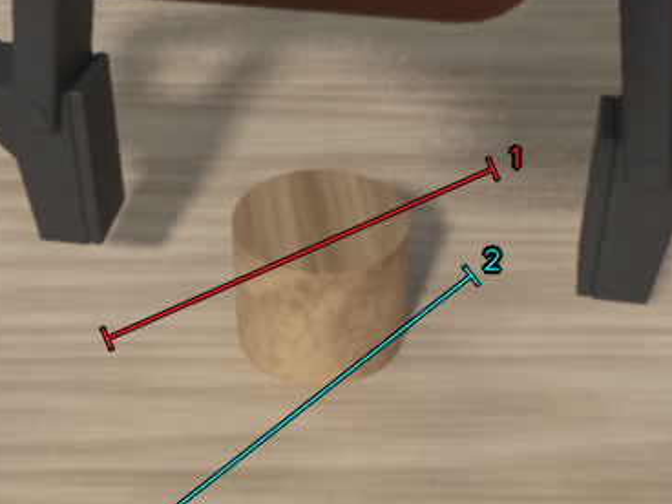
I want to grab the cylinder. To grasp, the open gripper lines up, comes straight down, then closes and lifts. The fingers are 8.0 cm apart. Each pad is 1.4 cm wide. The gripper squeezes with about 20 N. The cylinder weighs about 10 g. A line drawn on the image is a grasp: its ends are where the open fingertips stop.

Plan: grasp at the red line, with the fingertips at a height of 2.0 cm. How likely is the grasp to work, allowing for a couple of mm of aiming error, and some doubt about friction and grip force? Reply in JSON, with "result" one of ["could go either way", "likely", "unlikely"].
{"result": "likely"}
